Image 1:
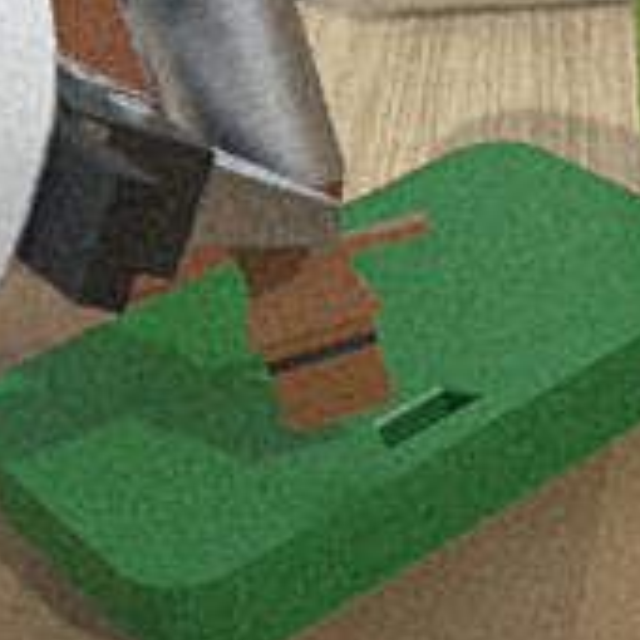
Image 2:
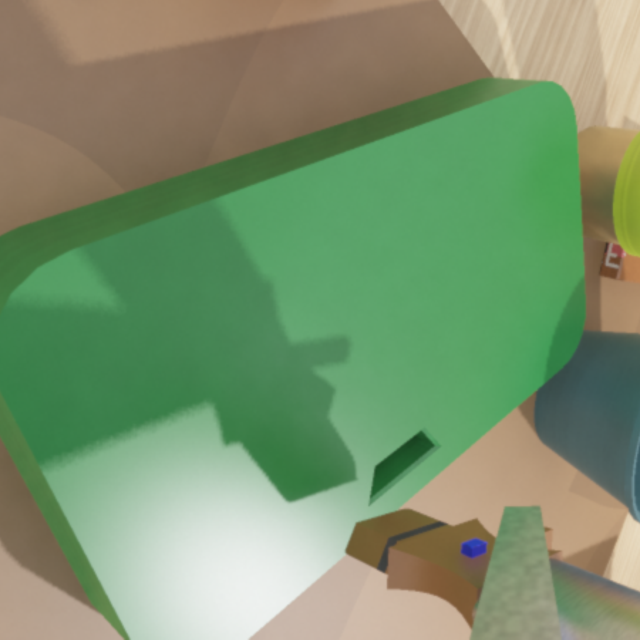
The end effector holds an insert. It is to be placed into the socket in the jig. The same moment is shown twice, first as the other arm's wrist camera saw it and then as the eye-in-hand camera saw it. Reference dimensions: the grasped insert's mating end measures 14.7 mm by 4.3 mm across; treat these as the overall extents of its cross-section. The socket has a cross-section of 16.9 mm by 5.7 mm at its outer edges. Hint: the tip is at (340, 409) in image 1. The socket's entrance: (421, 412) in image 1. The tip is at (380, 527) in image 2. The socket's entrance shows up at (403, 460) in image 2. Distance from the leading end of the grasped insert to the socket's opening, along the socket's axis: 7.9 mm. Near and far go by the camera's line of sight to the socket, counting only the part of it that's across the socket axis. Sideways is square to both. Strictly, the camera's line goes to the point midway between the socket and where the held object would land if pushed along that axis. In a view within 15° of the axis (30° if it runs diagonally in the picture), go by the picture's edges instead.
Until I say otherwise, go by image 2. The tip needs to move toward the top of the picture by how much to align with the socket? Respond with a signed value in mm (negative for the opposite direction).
11.3
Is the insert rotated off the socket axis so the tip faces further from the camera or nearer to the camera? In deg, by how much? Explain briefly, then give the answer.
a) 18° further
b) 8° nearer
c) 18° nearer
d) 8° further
Tip at (380, 527)
30 mm back along its center line: (519, 588)
If it were straight, that would be at (524, 616)
The difference has a component of 13.5 px nearer to the camera
At about 3.17 px/mm, that's 13.5 / 3.17 = 4.3 mm
Its rear end leans asin(4.3 / 30) = 8° that way, so its tip points further from the camera
Answer: d
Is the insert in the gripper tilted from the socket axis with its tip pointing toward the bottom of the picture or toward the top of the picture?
Down
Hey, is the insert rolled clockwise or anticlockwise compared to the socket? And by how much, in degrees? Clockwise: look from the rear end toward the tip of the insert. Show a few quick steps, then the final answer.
Across its tip, its midline runs from (380, 539) to (381, 515)
Matched to the socket, that would run from (384, 536) to (377, 517)
So it's rolled about 26° clockwise
Answer: Clockwise, 26°
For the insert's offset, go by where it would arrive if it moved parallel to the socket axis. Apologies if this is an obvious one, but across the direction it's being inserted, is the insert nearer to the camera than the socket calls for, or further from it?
nearer
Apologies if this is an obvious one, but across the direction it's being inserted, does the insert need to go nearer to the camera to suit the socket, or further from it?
further
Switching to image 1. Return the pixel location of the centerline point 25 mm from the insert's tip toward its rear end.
(284, 234)
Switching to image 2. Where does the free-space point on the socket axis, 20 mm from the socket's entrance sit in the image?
(486, 504)
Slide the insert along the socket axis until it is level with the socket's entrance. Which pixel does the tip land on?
(349, 508)
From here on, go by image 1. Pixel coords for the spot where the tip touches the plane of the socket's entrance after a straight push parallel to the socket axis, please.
(351, 456)
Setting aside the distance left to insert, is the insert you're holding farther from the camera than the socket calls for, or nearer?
Nearer
